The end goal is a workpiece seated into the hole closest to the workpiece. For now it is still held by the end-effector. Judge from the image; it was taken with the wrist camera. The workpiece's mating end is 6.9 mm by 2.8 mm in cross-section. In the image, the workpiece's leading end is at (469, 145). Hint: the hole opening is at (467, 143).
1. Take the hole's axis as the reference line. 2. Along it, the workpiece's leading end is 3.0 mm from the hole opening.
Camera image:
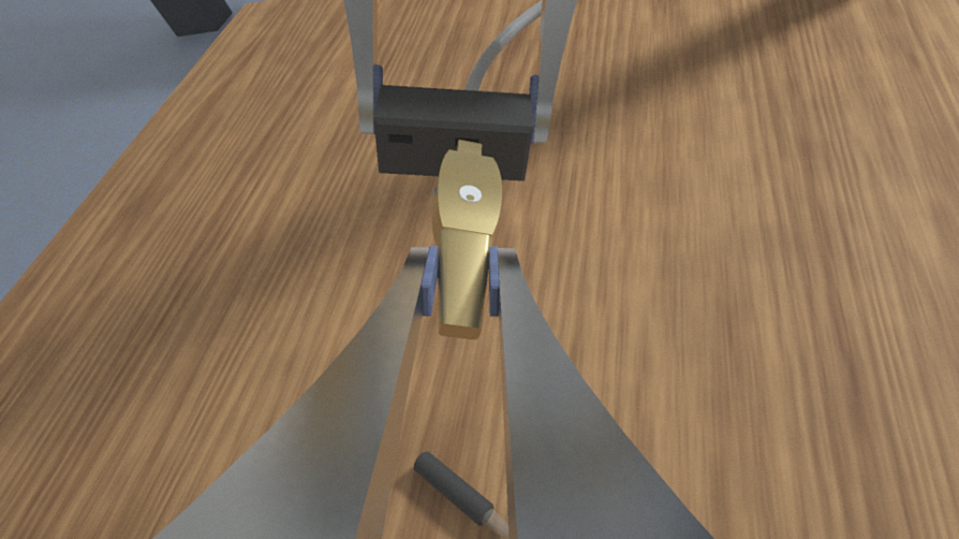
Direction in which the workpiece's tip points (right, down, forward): [0.02, -0.78, 0.62]
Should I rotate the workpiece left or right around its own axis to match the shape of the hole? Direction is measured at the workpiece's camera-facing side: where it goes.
Left
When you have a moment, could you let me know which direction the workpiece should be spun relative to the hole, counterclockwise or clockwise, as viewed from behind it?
Counterclockwise
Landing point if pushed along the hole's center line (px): (469, 139)
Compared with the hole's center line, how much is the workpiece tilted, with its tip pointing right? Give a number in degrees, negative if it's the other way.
0.5
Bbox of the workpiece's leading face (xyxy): [457, 139, 481, 151]
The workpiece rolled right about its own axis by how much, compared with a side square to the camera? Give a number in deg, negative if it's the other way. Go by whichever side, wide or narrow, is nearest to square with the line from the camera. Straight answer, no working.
9.1
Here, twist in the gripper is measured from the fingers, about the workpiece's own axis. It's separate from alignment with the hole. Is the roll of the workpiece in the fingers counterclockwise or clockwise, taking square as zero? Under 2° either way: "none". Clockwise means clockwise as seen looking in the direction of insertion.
Clockwise
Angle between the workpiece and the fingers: 25.7°
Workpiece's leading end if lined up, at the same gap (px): (466, 149)
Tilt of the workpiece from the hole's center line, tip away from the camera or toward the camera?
Toward
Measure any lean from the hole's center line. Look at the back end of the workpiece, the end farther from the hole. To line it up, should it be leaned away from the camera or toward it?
Toward it
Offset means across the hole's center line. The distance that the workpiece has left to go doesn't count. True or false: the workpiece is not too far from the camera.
True
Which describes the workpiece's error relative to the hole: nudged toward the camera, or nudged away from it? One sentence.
It's nudged toward the camera.
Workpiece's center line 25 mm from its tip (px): (466, 205)
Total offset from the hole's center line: 2 mm
